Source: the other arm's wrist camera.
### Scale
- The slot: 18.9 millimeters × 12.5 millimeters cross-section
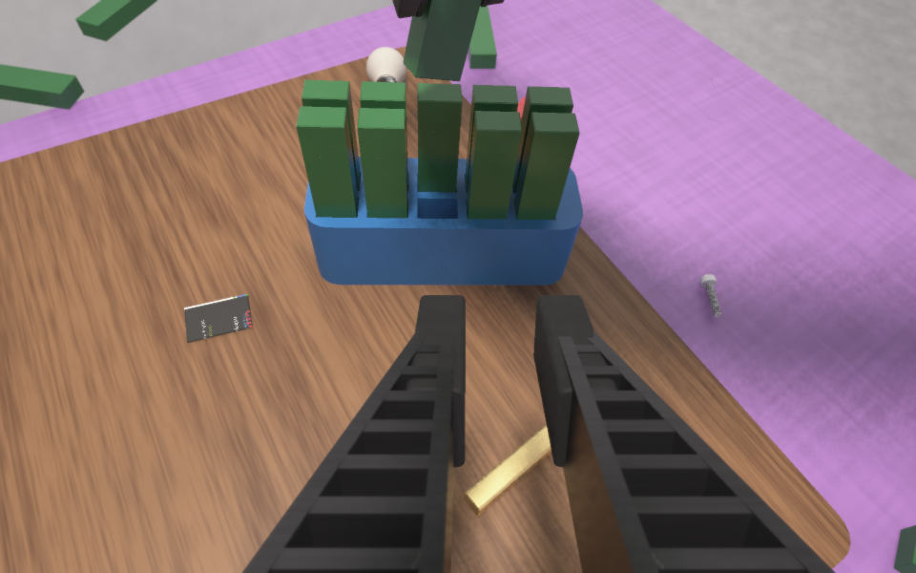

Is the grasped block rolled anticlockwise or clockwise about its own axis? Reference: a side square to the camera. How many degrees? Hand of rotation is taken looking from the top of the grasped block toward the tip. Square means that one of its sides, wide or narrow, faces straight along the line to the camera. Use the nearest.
28° anticlockwise
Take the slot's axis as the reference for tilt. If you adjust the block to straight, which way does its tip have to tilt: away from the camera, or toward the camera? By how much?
Away from the camera, 16 degrees
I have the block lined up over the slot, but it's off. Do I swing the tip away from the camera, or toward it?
Away from the camera.
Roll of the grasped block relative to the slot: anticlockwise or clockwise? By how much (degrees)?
22° anticlockwise
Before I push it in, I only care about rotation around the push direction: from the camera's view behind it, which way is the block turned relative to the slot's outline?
Counterclockwise
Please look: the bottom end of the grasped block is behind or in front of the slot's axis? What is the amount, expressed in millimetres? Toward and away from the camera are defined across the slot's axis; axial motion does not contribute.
0.1 mm in front
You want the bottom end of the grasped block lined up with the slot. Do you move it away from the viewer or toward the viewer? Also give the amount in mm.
0.1 mm away
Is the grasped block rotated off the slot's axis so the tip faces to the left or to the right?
left
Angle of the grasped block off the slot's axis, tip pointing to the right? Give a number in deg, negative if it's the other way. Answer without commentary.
-12
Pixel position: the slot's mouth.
(437, 208)
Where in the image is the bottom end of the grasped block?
(431, 73)
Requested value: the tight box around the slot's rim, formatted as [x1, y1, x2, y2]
[417, 198, 458, 218]
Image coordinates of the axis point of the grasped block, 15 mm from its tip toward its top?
(441, 31)
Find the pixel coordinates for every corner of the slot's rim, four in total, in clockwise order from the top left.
(417, 198), (457, 198), (458, 218), (417, 218)
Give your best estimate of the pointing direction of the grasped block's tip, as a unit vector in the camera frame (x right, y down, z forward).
[-0.26, 0.75, 0.61]
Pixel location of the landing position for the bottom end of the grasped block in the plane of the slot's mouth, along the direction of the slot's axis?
(429, 208)
